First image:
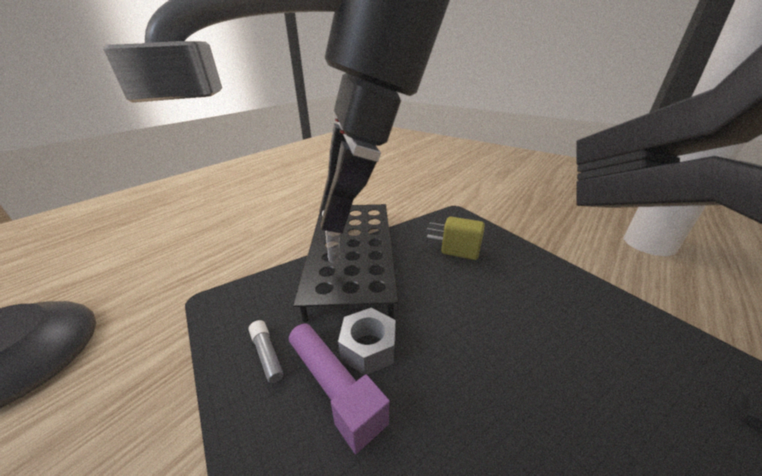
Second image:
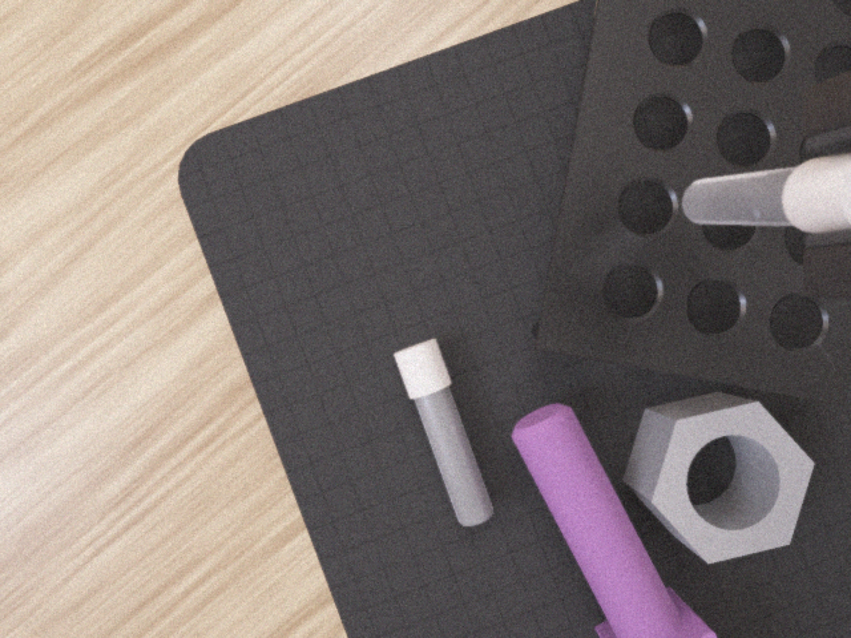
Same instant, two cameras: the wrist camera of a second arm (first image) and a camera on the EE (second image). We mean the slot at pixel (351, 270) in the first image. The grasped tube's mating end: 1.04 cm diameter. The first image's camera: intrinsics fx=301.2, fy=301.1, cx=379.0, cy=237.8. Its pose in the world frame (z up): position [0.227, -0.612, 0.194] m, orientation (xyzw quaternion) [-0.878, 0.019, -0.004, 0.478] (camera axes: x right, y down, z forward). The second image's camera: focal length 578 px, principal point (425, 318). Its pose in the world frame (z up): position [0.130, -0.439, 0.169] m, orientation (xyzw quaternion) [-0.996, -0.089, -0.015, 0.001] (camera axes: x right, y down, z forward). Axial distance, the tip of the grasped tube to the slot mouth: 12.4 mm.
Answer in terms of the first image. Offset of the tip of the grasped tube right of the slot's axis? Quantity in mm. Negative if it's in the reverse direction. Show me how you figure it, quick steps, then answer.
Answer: Tip at (334, 259), slot at (351, 270)
Gap along the axis ≈ 12.4 mm
Pushed straight in, it lands at (335, 270)
Its miss has a component of 16.0 px left
Scale that way ≈ 1.12 px/mm
Offset = 16.0 / 1.12 = 14.3 mm
Answer: -14.3
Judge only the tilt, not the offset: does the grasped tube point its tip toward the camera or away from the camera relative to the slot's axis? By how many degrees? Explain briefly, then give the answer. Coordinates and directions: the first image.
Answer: Tip at (334, 259)
30 mm back along its center line: (332, 234)
If it were straight, that would be at (331, 230)
The difference has a component of 3.3 px toward the camera
At about 0.64 px/mm, that's 3.3 / 0.64 = 5.2 mm
Its back end leans asin(5.2 / 30) = 10° that way, so its tip points away from the camera
Answer: Away, 10°
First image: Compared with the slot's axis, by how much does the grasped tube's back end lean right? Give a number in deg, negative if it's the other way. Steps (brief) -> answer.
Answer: Tip at (334, 259)
30 mm back along its center line: (332, 234)
If it were straight, that would be at (331, 230)
The difference has a component of 0.9 px right
At about 1.24 px/mm, that's 0.9 / 1.24 = 0.7 mm
Its back end leans asin(0.7 / 30) = 1° that way, so its tip points left
Answer: 1
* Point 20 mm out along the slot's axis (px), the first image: (350, 252)
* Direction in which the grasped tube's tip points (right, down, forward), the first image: [-0.04, 0.74, 0.67]
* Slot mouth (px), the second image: (731, 222)
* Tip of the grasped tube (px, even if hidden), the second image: (701, 201)
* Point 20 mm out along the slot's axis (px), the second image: (781, 207)
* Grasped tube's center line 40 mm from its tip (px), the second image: (825, 195)
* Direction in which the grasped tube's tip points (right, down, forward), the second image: [-0.04, -0.17, 0.98]
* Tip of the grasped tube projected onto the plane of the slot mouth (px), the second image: (677, 211)
